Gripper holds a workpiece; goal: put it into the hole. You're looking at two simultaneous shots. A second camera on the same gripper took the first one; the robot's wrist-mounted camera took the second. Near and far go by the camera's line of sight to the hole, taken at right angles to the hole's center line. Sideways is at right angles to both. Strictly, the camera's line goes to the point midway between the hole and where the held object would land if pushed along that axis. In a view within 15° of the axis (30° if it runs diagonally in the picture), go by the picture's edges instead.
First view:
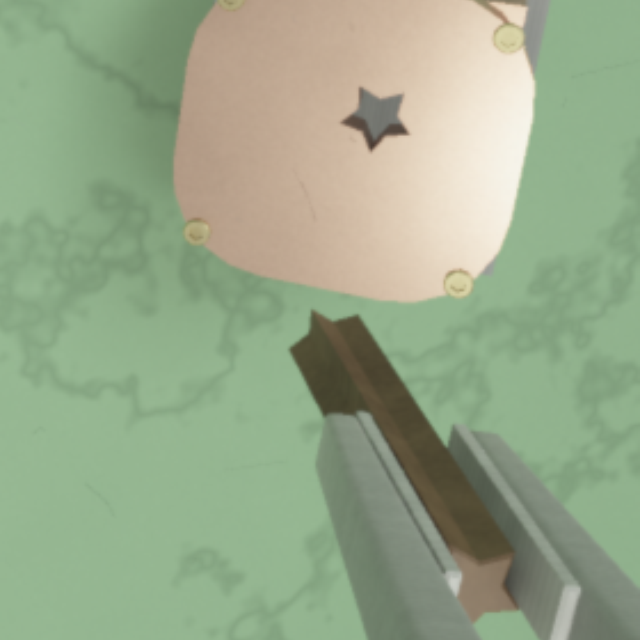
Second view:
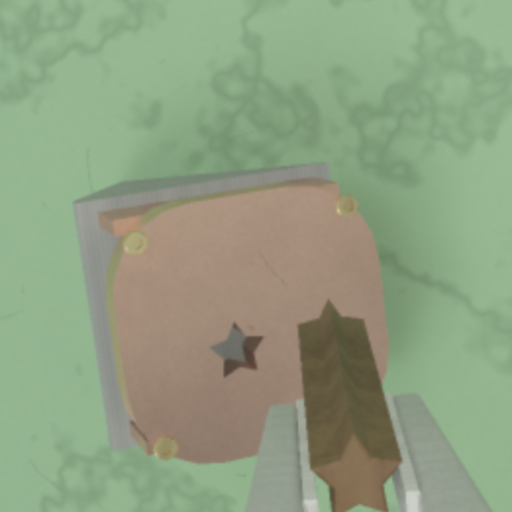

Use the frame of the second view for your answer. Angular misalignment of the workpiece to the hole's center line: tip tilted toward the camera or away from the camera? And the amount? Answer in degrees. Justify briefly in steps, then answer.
Tip at (331, 331)
50 mm back along its center line: (353, 454)
If it were straight, that would be at (491, 415)
The difference has a component of 86.7 px toward the camera
At about 8.13 px/mm, that's 86.7 / 8.13 = 10.7 mm
Its tail end leans asin(10.7 / 50) = 12° that way, so its tip points away from the camera
Answer: 12° away

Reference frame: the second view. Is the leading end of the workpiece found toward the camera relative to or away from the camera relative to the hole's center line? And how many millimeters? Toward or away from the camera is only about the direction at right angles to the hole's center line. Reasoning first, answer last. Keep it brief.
The second view: tip at (331, 331), hole at (238, 350)
The first view: tip at (327, 340), hole at (376, 118)
Let g be the gap along the axis, d the offset away from the second view's camera, and s the offset downward in the second view
s ≈ -10.8 mm
In the second view it looks 9.5 mm out along the axis: 0.35 g + 0.94 d + 0.06 s = 9.5
In the first view it looks 28.2 mm out along the axis: 0.25 g - 0.55 d - 0.8 s = 28.2
Solving: g = 56.1 mm, d = -10.1 mm
Answer: 10.1 mm toward

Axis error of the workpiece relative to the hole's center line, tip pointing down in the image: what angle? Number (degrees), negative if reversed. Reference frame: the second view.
-13

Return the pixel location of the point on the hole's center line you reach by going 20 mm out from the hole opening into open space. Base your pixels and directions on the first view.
(366, 151)

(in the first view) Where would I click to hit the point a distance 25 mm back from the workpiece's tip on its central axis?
(379, 429)

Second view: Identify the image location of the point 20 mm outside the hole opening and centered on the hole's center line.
(271, 373)

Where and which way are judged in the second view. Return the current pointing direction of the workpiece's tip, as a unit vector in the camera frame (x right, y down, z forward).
[0.01, -0.21, 0.98]

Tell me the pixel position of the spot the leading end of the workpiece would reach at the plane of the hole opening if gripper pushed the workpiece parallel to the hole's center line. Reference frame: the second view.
(224, 274)

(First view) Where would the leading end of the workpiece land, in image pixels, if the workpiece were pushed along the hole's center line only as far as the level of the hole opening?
(364, 209)
